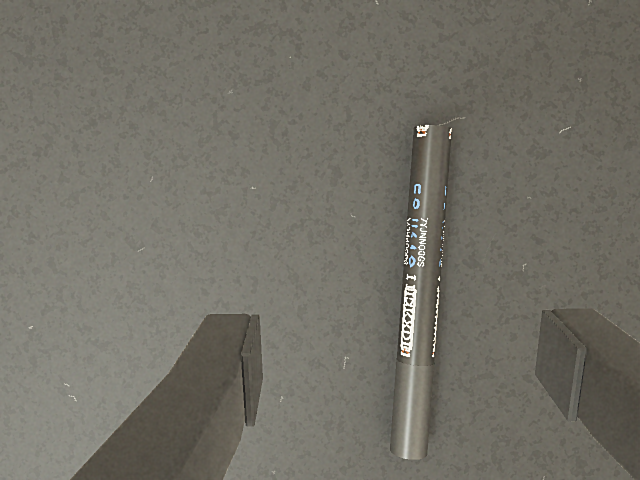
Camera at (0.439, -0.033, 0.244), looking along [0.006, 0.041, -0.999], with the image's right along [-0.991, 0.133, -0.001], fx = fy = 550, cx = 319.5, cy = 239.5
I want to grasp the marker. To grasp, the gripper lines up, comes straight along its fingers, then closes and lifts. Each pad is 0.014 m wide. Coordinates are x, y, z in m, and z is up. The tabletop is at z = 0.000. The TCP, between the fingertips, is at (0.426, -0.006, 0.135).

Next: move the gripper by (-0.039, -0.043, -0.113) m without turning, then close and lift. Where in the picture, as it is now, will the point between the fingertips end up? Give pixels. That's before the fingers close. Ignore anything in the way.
(442, 162)

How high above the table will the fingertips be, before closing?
0.022 m

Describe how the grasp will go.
The fingers miss it, and close on air.

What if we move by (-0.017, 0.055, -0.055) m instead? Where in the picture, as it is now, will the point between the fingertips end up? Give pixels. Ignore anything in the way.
(451, 473)

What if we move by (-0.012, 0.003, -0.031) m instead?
(428, 322)

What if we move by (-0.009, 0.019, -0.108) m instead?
(389, 324)

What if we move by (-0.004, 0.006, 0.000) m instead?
(424, 370)

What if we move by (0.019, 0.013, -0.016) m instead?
(313, 396)

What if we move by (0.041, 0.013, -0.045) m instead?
(237, 370)

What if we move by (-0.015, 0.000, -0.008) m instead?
(464, 326)
